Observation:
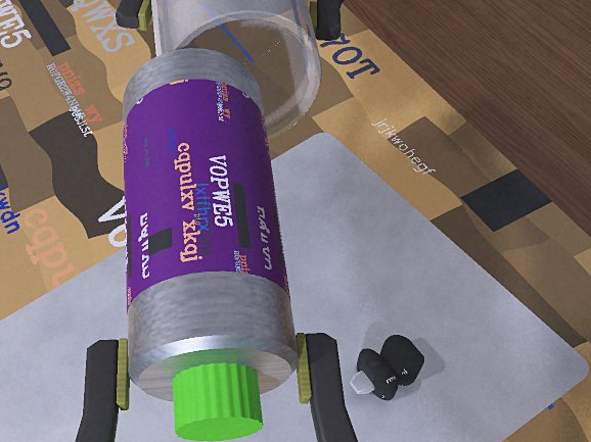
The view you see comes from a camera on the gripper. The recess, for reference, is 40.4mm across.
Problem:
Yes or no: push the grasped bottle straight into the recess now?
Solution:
No. Move the grasped bottle 14.4 mm to the right and 1.9 mm away from the viewer. Then guide it straight in.
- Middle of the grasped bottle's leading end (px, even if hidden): [192, 104]
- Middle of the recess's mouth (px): [241, 88]
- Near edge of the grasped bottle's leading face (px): [181, 50]
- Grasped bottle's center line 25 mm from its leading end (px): [198, 175]
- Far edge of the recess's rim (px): [246, 140]
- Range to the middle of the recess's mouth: 18.2 cm
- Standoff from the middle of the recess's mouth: 4.8 mm
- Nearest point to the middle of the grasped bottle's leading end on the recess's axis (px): [243, 101]
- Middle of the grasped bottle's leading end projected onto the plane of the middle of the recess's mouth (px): [190, 91]
